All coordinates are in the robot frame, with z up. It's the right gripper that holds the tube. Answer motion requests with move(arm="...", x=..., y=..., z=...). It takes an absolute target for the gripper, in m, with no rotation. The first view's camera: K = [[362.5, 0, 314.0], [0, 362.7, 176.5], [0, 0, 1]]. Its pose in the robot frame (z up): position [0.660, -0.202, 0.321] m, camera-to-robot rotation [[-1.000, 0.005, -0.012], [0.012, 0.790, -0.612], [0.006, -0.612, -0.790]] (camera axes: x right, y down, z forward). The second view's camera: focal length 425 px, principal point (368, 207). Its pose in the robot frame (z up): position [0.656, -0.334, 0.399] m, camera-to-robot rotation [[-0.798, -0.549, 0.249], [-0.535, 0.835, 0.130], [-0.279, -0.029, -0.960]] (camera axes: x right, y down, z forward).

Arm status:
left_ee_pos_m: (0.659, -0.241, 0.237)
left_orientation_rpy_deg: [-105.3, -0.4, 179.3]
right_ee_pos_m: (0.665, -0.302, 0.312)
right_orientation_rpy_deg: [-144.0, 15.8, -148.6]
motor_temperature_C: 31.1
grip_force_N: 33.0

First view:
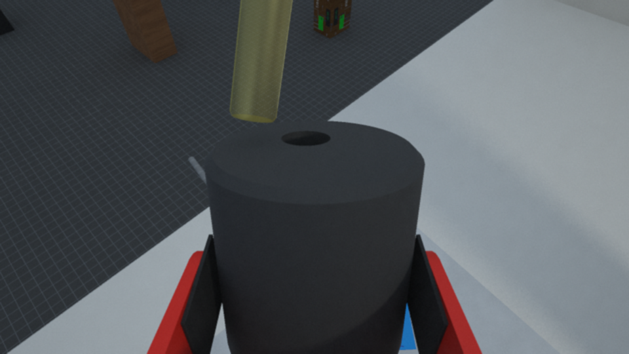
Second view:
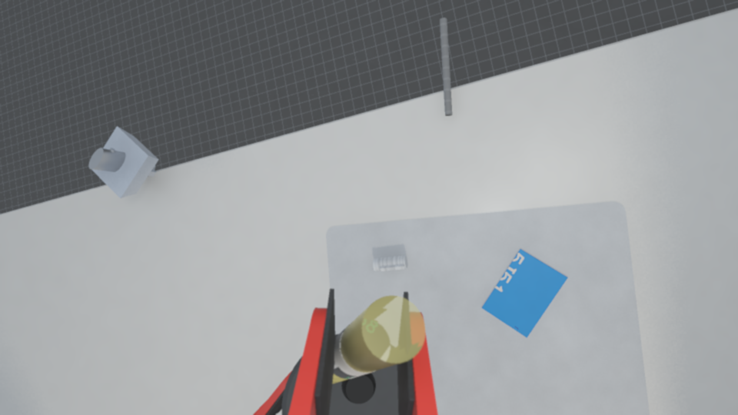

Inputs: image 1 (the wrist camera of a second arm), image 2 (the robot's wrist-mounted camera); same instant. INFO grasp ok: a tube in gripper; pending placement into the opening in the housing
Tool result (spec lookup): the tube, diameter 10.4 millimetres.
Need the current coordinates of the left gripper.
(0.659, -0.241, 0.237)
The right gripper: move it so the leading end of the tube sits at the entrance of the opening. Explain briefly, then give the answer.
Now at (0.665, -0.302, 0.312)
Move by (-0.012, 0.000, -0.006)
x: 0.665 - 0.012 = 0.653
y: -0.302 + 0.000 = -0.302
z: 0.312 - 0.006 = 0.306
Answer: move(arm="right", x=0.653, y=-0.302, z=0.306)
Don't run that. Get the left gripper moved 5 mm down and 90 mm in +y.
move(arm="left", x=0.659, y=-0.151, z=0.232)
